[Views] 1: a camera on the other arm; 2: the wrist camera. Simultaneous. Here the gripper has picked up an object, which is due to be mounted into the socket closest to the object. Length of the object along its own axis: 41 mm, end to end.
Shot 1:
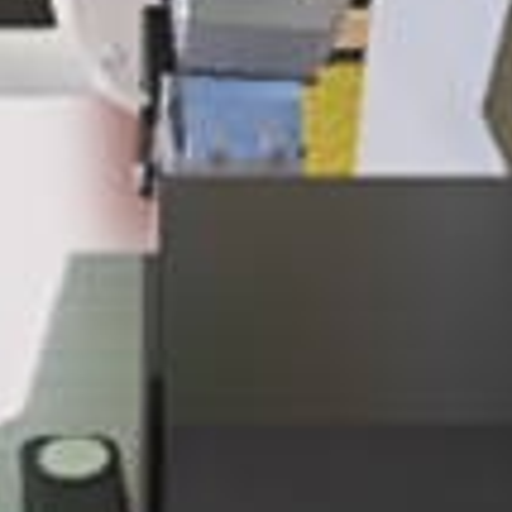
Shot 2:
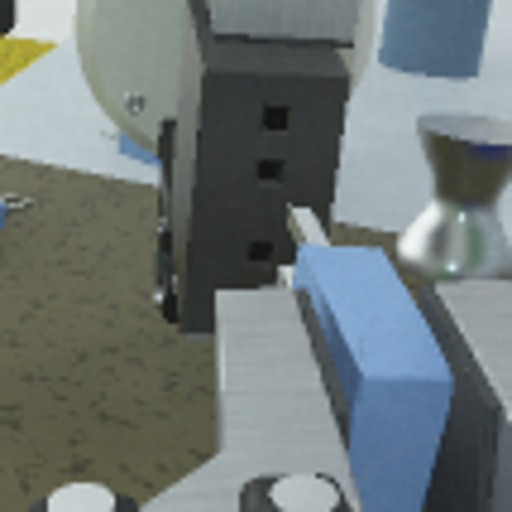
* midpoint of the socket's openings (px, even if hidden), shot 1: (253, 263)
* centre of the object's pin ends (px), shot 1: (247, 159)
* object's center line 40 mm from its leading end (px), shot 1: (237, 93)
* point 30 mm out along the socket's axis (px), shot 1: (234, 163)
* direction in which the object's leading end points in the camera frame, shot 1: [-0.04, 0.30, -0.95]
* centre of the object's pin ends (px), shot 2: (292, 245)
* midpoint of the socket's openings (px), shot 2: (273, 146)
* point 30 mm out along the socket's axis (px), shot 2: (301, 233)
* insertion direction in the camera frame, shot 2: [0.00, -0.42, 0.91]
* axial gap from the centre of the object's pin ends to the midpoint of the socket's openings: 0.030 m
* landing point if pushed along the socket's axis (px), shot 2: (266, 158)
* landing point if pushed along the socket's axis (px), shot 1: (270, 256)
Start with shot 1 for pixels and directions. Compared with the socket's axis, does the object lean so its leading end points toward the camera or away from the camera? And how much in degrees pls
toward, 6°
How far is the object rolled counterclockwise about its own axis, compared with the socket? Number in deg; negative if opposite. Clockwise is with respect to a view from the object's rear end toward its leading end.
-3
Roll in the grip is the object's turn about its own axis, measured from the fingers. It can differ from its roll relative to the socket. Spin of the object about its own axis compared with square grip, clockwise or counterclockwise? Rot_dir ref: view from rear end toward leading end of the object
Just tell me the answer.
clockwise
